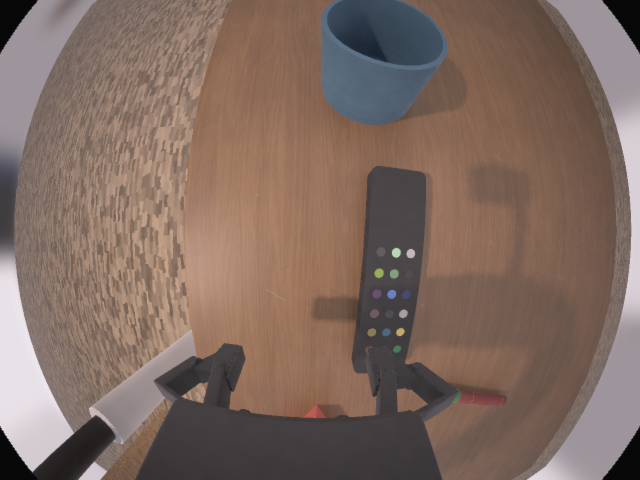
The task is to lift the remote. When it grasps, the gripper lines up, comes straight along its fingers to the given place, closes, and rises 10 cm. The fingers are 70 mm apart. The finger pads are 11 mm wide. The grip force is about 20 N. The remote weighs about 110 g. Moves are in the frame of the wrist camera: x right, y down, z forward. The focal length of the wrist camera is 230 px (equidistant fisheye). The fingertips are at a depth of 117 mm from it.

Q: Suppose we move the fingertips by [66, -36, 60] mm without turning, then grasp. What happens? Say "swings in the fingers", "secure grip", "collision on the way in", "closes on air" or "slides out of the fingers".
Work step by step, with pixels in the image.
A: Open fingertips: [347, 277] and [429, 274]
Their height above the table: 7 mm
Way in: clear.
The fingers overlap it by 13 mm from their tips.
Width at the pads: 44 mm
Once gripped, the pads press on it head-on.
Weight: about 110 g
Center of mass: [390, 276]
The pads can hold that.
Answer: secure grip

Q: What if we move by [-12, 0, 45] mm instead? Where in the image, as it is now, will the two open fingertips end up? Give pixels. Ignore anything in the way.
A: [246, 324] and [338, 327]

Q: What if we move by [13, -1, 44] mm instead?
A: [279, 325] and [372, 325]

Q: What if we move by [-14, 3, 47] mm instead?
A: [245, 326] and [336, 330]

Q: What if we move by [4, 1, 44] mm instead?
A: [267, 328] and [360, 329]

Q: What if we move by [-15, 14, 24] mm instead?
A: [236, 352] and [336, 357]

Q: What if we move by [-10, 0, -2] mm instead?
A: [228, 351] and [350, 357]

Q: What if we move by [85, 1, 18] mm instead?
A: [383, 342] and [471, 330]
